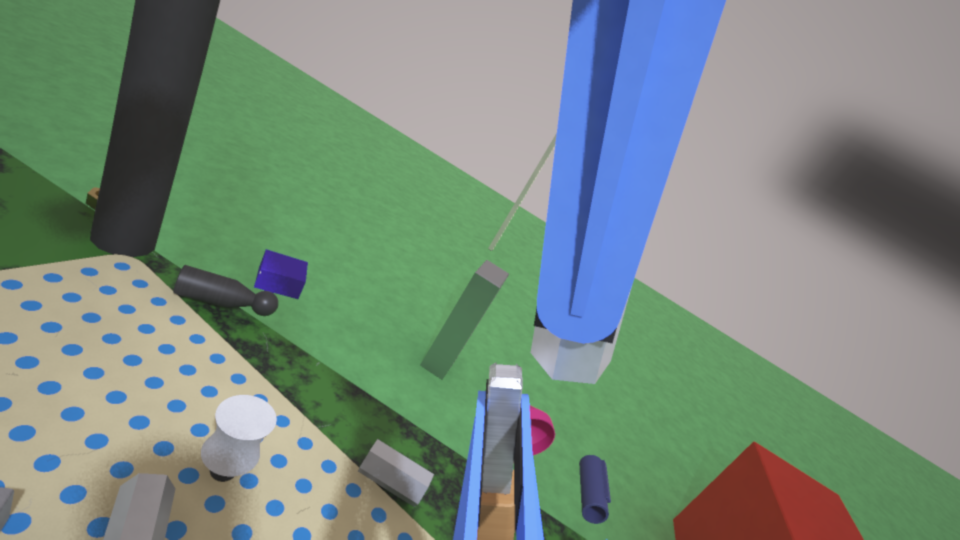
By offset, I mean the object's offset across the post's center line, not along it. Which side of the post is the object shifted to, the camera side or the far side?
The far side, 3 mm.

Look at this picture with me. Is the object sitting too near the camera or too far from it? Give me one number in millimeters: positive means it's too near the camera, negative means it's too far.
-3 mm

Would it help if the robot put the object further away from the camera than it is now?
No

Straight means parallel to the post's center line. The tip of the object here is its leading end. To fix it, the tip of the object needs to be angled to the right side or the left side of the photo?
It needs to be angled to the right side.

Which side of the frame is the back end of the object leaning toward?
Right

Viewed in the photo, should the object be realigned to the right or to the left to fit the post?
Left

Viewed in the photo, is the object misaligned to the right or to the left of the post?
Right

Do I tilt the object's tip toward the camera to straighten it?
Yes.
